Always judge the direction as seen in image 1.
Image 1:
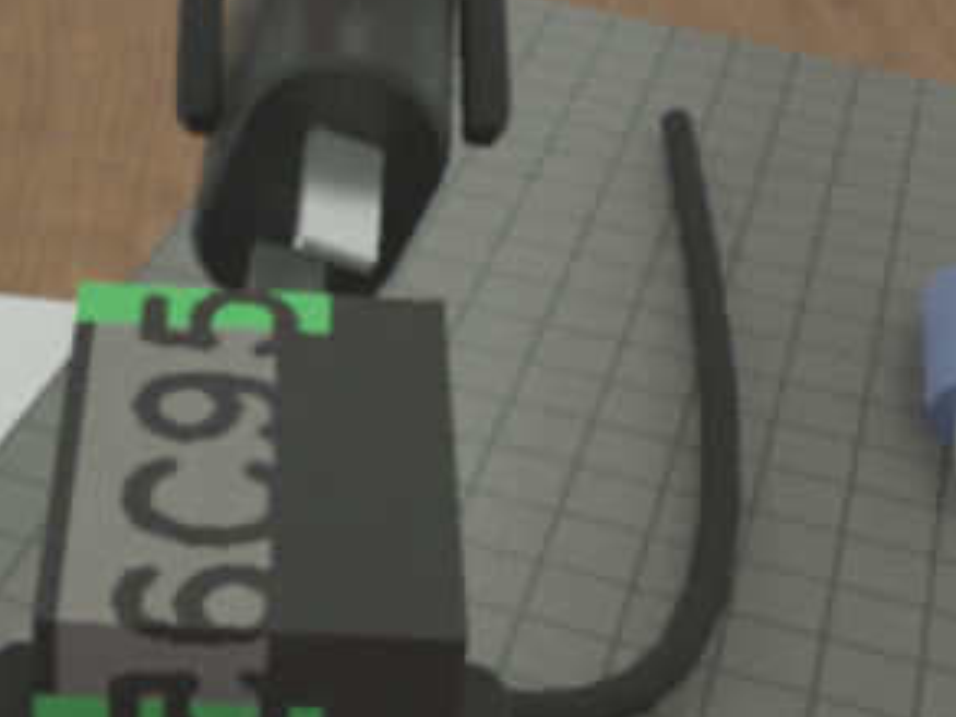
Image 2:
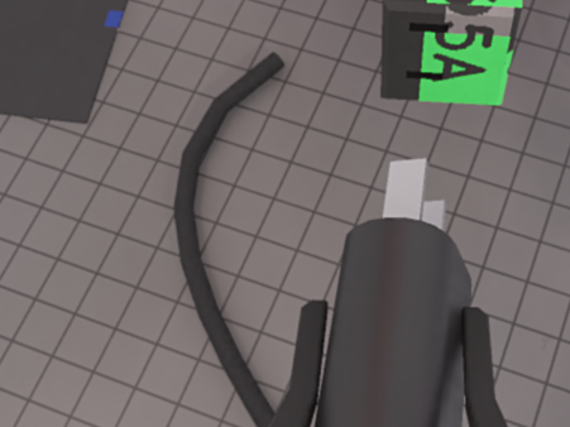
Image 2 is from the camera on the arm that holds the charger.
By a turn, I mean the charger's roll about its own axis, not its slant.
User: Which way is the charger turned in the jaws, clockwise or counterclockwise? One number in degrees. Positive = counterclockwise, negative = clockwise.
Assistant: -18
